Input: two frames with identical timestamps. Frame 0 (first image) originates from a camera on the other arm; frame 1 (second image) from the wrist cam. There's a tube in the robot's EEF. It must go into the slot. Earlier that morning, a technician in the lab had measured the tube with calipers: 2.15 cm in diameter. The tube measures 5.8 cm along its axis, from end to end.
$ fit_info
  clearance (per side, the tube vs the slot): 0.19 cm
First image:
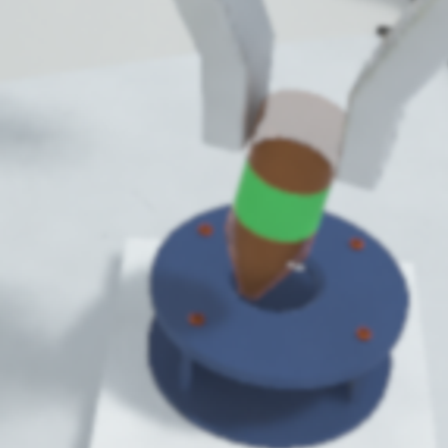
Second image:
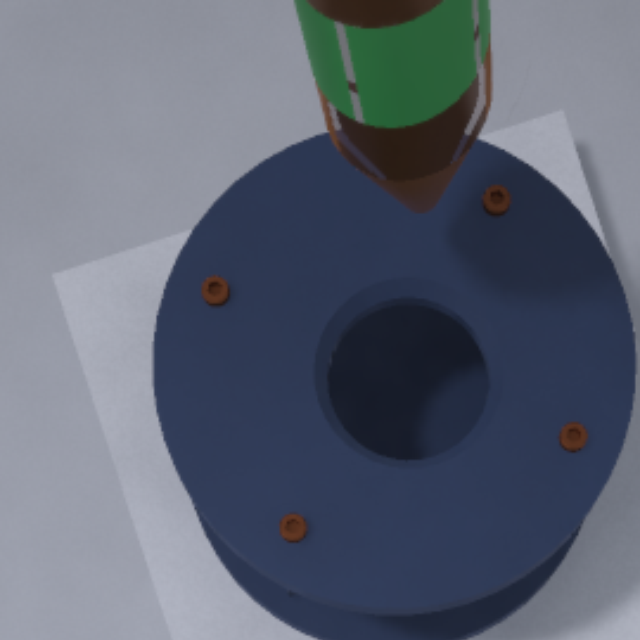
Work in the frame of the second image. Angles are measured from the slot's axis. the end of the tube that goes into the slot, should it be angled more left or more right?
left
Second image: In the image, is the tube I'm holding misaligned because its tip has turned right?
Yes
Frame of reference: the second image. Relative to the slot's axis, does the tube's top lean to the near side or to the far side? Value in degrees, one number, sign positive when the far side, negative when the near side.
-0.9
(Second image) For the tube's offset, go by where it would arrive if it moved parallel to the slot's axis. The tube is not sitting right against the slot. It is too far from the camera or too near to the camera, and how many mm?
Too far from the camera, by 20.4 mm.
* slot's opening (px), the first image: (274,276)
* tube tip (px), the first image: (249,291)
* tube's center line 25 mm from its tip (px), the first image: (272,222)
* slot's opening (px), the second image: (409,373)
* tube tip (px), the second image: (421,194)
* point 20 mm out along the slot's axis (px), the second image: (413,299)
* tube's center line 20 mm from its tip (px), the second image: (406,91)
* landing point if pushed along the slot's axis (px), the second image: (418,240)
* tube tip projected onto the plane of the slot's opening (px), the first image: (246,320)
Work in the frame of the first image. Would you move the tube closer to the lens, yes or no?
No
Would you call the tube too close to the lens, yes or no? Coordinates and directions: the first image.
Yes
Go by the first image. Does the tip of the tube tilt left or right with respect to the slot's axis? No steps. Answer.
left
